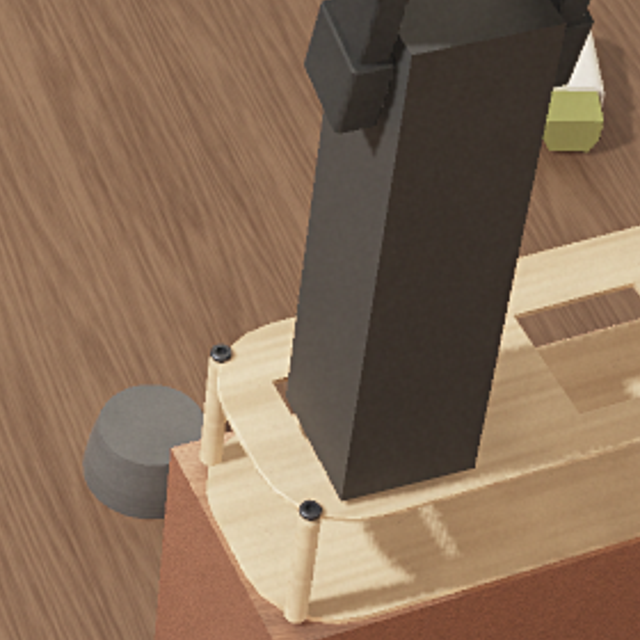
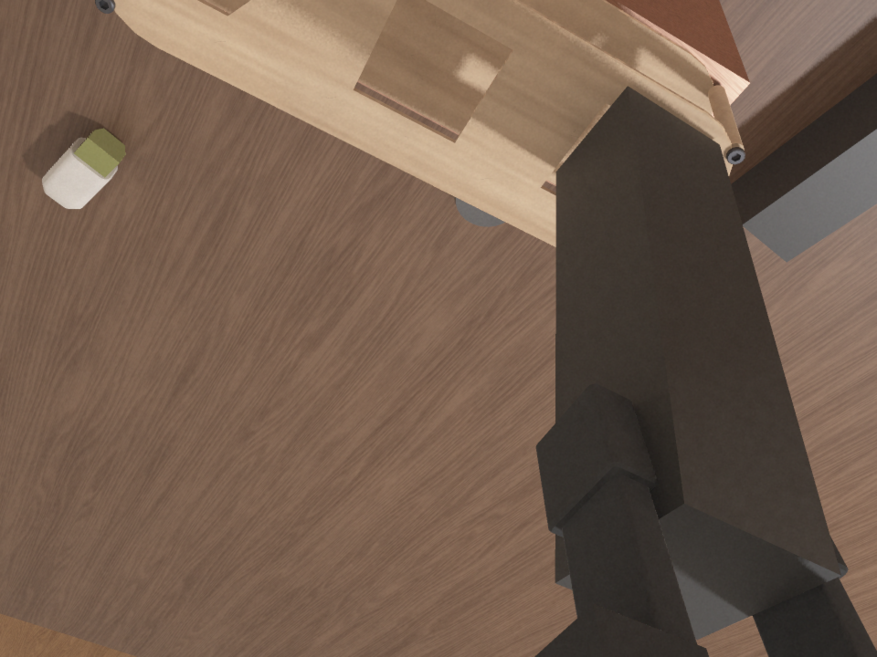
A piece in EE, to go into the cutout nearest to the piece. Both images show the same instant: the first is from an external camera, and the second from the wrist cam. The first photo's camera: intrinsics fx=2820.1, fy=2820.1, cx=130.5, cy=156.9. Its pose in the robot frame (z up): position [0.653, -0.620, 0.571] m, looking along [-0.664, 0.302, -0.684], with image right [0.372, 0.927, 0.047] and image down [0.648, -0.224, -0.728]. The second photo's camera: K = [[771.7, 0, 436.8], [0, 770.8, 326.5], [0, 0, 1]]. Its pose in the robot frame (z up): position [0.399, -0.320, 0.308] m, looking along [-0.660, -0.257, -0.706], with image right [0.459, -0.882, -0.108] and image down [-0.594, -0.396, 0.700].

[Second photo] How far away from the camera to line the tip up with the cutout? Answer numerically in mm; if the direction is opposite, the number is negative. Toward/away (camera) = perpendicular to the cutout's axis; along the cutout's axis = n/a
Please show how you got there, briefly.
The second photo: tip at x=635, y=158, cutout at x=618, y=172
The first photo: tip at x=379, y=432, cutout at x=366, y=413
Let g be the gap along the axis, d the offset away from the second photo's camera, and s the offset to the right in the second photo
s ≈ 5.1 mm
In the second photo it looks -3.1 mm out along the axis: 0.55 g + 0.83 d - 0.02 s = -3.1
In the first photo it looks 3.2 mm across the axis (right is positive): -0.96 d - 0.26 s = 3.2
Solving: g = 1.7 mm, d = -4.7 mm
Final answer: 4.7
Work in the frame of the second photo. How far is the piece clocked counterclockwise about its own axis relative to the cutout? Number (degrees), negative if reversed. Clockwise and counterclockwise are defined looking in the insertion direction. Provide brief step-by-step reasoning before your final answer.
Across its tip, its midline runs from x=600, y=197 to x=674, y=115
Matched to the cutout, that would run from x=601, y=198 to x=672, y=114
So it's rolled about 2° clockwise
Final answer: -2
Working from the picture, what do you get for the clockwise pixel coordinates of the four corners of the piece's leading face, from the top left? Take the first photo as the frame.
x=285, y=396, x=415, y=365, x=474, y=468, x=340, y=502
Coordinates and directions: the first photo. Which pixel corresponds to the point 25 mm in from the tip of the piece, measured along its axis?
x=392, y=351
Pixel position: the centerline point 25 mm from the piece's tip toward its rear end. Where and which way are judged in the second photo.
x=642, y=213
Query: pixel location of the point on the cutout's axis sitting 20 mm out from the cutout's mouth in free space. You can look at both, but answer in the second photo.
x=622, y=215
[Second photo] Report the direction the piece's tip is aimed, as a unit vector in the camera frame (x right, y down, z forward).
[0.11, -0.70, 0.71]
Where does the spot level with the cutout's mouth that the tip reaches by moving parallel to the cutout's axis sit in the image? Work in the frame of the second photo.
x=635, y=155
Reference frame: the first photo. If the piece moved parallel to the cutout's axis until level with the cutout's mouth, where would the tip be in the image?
x=378, y=437
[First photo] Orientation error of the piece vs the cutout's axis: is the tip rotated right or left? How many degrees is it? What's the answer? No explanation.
0°
